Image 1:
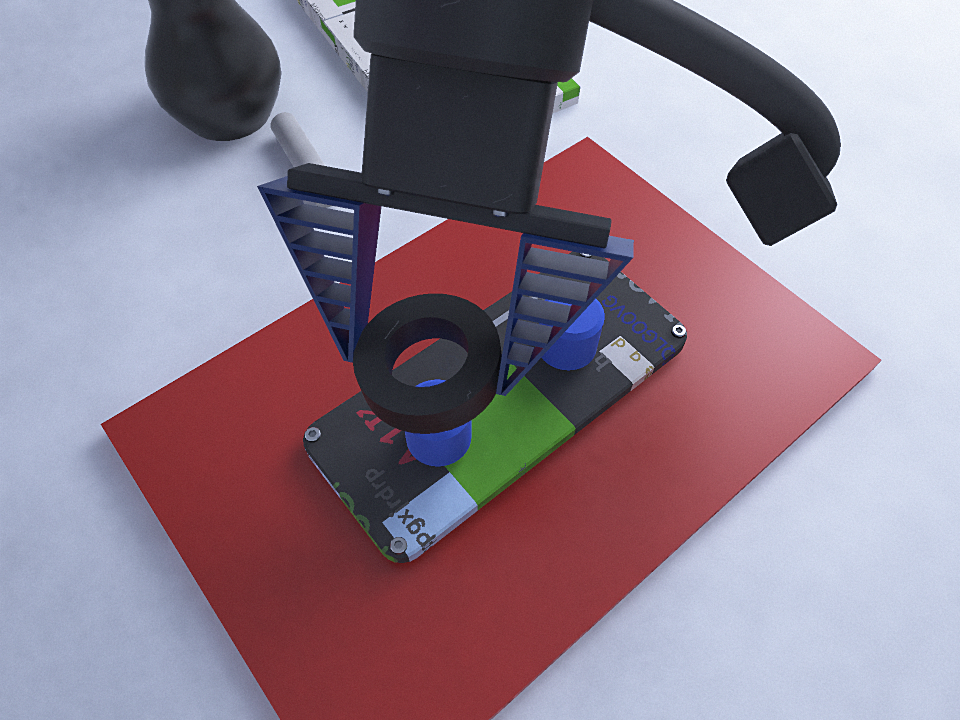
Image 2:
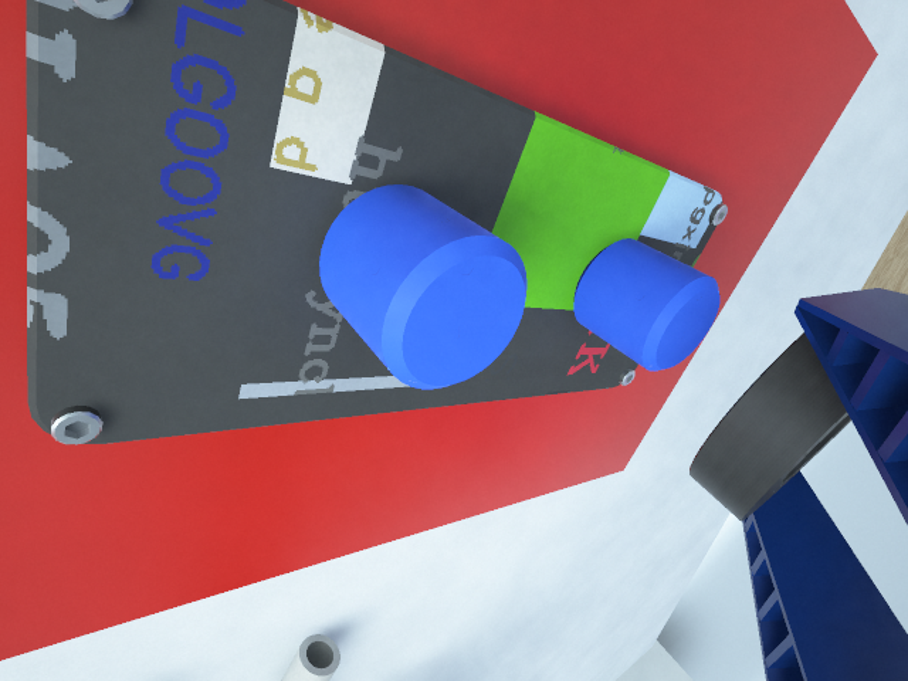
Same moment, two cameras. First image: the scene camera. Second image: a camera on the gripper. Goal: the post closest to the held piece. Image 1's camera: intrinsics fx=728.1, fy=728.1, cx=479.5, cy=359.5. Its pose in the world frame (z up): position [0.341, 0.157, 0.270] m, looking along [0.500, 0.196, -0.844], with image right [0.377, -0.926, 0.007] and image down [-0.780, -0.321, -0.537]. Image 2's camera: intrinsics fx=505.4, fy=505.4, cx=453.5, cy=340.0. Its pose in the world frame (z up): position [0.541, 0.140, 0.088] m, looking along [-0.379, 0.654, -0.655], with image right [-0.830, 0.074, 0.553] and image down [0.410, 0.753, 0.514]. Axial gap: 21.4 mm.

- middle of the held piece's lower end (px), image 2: [774, 390]
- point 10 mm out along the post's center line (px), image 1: [434, 392]
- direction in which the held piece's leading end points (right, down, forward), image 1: [0.10, 0.57, 0.82]
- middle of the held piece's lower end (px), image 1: [432, 371]
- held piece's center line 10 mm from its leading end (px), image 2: [823, 425]

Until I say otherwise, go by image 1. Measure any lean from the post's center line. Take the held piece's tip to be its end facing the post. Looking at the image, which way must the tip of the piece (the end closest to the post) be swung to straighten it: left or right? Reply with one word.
left

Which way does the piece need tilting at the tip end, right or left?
Left

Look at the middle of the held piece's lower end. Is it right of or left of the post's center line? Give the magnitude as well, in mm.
0.3 mm left

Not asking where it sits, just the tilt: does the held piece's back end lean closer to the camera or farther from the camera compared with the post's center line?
farther
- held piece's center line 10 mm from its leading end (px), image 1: [427, 354]
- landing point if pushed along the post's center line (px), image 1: [434, 402]
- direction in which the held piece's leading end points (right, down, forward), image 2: [-0.56, -0.60, 0.57]
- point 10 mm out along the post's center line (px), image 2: [728, 353]

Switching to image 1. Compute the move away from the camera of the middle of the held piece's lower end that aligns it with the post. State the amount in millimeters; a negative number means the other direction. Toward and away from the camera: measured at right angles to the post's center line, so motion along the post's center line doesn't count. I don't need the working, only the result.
-1.7

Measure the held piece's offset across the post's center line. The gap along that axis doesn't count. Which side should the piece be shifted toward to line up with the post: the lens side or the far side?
the lens side
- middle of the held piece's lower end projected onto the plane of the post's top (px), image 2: [683, 336]
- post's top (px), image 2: [688, 330]
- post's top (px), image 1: [436, 406]
